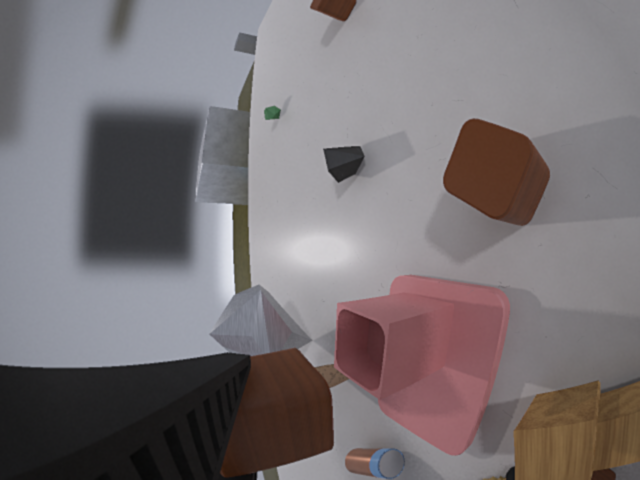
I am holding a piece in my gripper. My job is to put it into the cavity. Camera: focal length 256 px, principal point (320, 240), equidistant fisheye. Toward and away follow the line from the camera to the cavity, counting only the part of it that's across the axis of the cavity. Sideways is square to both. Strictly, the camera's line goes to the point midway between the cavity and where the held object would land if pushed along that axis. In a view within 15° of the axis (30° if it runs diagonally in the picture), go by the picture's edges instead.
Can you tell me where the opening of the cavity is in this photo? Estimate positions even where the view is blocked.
(357, 349)

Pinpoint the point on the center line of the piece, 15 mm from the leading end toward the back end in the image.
(273, 408)

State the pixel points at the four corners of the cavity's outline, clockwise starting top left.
(338, 306), (386, 325), (378, 396), (335, 366)

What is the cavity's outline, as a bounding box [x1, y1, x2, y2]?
[335, 306, 386, 396]

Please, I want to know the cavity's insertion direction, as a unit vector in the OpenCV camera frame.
[0.87, 0.02, 0.50]

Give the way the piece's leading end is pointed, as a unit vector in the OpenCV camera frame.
[0.91, -0.07, 0.42]

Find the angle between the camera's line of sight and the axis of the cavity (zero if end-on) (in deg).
55

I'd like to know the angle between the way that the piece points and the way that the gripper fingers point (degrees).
66

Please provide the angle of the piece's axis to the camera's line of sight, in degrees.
74

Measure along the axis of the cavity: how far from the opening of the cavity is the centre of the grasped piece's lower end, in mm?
31 mm

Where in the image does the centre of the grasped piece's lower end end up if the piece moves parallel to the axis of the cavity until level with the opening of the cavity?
(378, 376)

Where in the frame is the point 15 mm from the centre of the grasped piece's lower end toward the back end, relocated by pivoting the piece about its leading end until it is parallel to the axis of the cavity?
(274, 407)

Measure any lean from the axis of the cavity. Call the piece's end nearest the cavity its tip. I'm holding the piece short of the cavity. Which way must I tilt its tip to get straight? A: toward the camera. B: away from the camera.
B

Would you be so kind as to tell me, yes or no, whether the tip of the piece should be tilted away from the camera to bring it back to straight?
Yes

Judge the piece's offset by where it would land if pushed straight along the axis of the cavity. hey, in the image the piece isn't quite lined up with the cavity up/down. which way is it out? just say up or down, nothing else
down

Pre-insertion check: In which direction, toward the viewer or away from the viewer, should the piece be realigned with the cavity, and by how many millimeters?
Away from the viewer, 9 mm

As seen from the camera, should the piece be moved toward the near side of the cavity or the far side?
far

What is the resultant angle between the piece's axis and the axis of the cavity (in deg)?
7
